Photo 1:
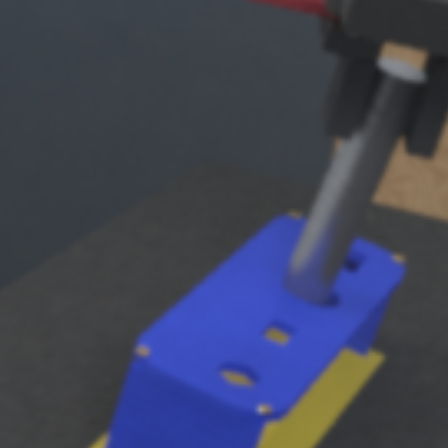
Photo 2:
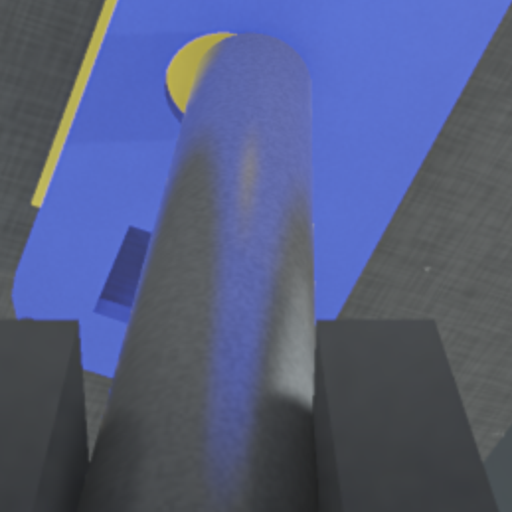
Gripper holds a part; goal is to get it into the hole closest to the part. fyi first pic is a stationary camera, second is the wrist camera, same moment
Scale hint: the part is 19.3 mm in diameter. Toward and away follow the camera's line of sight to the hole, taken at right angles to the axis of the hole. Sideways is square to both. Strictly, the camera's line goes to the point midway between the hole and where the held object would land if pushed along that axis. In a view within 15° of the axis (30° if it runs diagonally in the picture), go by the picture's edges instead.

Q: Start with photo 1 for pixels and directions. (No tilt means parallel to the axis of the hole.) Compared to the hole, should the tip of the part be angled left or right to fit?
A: Right.

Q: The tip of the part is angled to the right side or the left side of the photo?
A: It is angled to the left side.

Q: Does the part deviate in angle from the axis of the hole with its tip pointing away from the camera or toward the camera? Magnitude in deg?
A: toward, 1.5°

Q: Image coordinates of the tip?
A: [305, 289]

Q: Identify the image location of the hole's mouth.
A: [315, 293]

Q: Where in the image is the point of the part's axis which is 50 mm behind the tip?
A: [354, 178]

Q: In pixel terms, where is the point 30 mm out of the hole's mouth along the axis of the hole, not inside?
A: [340, 227]

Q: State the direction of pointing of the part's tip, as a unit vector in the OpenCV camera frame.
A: [-0.25, 0.84, 0.47]

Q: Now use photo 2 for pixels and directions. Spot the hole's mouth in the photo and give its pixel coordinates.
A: [224, 88]

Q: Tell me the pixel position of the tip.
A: [252, 87]

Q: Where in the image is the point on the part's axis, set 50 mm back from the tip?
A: [226, 292]

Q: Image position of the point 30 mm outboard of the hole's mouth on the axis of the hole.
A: [218, 188]

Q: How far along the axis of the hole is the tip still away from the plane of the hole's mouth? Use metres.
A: 0.001 m

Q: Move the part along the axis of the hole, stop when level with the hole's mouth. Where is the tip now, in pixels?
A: [252, 85]

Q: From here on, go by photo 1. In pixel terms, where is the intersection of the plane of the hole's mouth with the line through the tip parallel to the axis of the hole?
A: [304, 291]

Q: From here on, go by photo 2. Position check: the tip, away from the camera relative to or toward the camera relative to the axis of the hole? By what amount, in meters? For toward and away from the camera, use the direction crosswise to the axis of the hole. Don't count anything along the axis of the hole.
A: toward, 0.001 m
